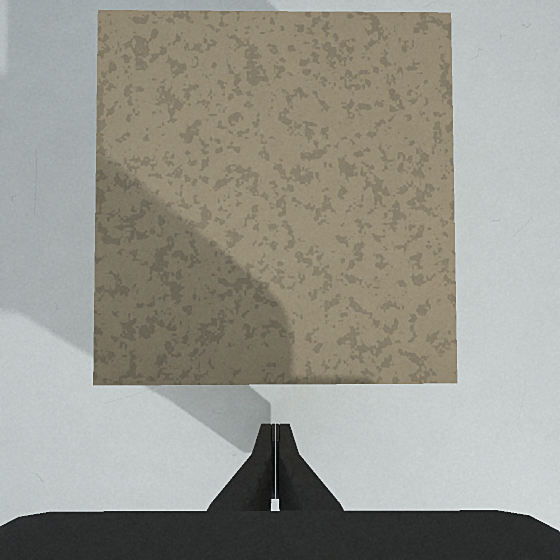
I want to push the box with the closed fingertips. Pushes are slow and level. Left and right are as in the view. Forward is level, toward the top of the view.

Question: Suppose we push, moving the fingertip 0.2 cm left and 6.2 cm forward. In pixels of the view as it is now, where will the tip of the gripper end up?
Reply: (269, 286)

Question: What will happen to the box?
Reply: It slides along with almost no turn.

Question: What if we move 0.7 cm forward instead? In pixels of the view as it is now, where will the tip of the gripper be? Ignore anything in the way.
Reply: (275, 431)

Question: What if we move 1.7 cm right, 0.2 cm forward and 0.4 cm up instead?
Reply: (321, 448)
